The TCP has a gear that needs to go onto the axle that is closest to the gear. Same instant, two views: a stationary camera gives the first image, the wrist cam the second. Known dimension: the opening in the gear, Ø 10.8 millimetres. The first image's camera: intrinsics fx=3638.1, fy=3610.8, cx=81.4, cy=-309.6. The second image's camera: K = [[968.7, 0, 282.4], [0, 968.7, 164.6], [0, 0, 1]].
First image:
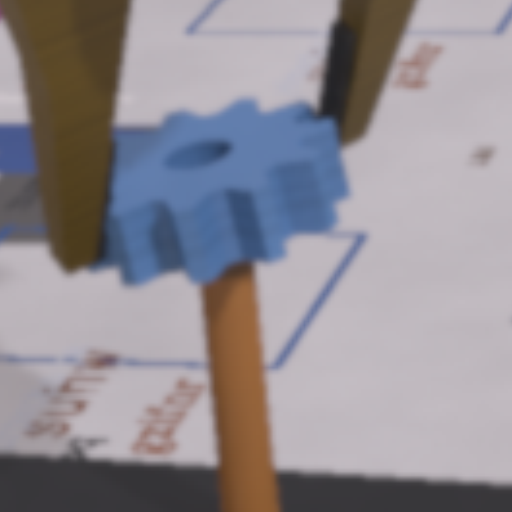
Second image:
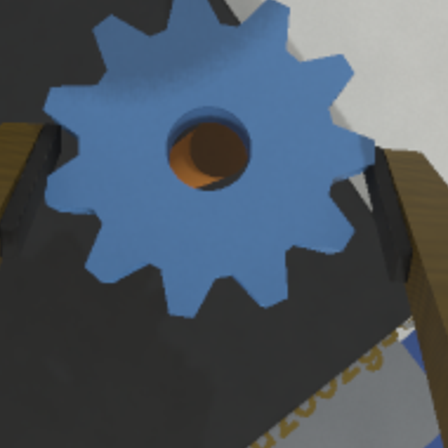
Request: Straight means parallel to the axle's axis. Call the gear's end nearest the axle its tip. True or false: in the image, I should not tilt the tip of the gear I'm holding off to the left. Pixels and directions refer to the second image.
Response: False

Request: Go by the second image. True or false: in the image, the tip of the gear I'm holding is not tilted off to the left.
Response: True

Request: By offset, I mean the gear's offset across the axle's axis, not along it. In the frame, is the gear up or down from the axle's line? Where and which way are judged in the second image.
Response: It's down from the line in the frame.

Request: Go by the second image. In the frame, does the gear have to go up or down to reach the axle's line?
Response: It has to go up in the frame.

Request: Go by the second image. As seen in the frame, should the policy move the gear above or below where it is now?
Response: Above

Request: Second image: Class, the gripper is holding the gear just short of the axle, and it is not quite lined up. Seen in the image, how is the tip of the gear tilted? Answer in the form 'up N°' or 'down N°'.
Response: down 3°

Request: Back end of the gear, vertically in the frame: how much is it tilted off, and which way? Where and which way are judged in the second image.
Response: 3°, up

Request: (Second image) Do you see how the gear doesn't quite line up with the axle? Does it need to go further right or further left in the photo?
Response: It needs to go further right.
